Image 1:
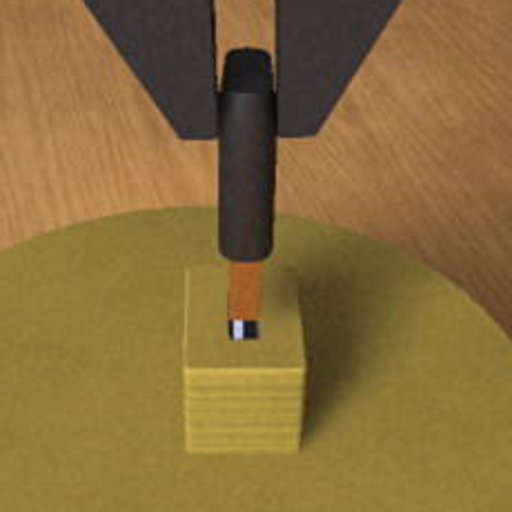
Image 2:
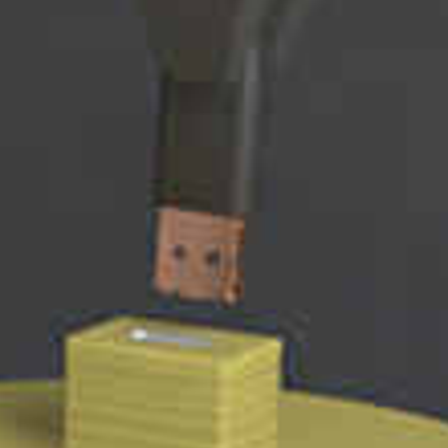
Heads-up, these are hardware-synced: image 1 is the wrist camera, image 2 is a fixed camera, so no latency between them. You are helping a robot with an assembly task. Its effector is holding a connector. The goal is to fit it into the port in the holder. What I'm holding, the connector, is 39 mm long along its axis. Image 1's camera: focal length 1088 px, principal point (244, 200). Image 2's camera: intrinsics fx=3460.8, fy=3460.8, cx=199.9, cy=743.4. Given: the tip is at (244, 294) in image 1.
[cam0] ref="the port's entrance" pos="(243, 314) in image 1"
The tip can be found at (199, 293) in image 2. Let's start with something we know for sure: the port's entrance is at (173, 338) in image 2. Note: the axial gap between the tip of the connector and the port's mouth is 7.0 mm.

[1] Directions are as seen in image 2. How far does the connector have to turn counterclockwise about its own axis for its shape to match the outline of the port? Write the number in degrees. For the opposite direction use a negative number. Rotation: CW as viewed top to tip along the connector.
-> 1
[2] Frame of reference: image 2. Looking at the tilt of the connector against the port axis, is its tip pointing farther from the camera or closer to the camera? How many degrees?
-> Farther, 1°
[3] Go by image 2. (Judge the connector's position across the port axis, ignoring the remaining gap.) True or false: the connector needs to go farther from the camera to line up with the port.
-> True
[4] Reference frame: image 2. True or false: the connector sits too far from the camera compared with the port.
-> False
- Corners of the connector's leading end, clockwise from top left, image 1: (229, 269), (258, 269), (259, 321), (229, 321)
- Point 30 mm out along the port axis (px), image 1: (247, 150)
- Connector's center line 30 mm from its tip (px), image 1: (247, 125)
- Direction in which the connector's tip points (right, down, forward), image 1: [-0.01, 0.81, 0.58]
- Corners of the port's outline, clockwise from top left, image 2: (127, 335), (142, 330), (219, 341), (205, 347)
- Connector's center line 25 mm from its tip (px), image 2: (213, 115)
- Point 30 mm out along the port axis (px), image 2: (181, 126)
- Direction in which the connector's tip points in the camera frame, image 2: [-0.07, 0.94, 0.34]
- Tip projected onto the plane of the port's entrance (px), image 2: (197, 342)
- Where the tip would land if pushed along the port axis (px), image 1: (243, 330)
